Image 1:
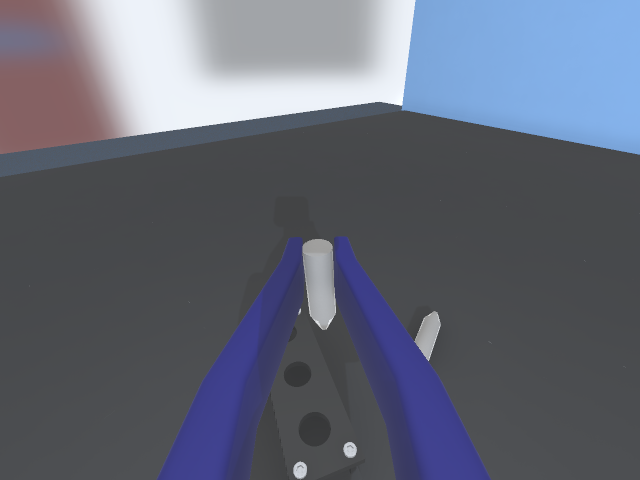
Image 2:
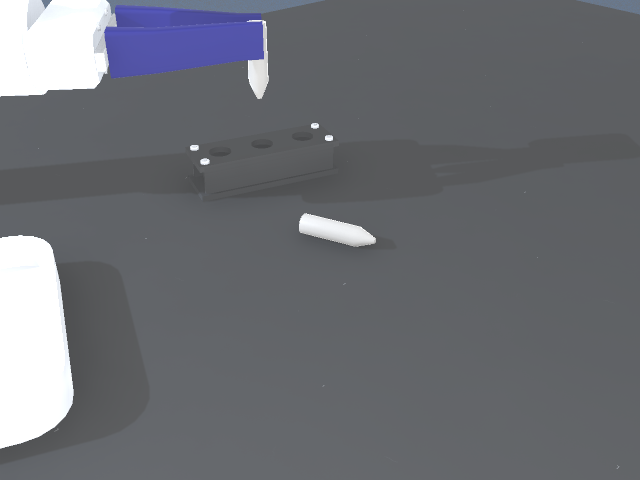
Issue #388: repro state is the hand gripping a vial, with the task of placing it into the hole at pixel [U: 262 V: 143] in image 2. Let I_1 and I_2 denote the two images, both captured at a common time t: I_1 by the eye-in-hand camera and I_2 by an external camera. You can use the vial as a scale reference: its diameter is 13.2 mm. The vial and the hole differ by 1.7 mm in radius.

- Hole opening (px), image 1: [297, 373]
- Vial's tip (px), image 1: [324, 327]
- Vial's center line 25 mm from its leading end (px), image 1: [321, 291]
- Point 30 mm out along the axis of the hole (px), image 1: [294, 340]
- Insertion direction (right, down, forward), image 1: [0.01, 0.84, 0.54]
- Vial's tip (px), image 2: [259, 98]
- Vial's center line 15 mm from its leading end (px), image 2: [258, 76]
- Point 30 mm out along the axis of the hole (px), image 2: [260, 105]
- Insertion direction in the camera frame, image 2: [-0.01, 0.84, 0.54]
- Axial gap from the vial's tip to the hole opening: 41 mm
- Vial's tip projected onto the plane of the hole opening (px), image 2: [261, 153]
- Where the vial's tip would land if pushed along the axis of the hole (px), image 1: [324, 374]
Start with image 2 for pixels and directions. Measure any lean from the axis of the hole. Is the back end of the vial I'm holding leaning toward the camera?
No.
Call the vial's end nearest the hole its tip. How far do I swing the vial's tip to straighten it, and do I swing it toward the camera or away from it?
3°, away from the camera
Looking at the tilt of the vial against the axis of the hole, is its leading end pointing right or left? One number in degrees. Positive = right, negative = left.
0
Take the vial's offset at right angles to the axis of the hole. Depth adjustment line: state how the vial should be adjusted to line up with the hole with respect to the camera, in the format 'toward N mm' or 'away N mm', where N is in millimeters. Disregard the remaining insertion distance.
away 16 mm
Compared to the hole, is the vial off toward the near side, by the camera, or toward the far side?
Toward the near side, 16 mm.
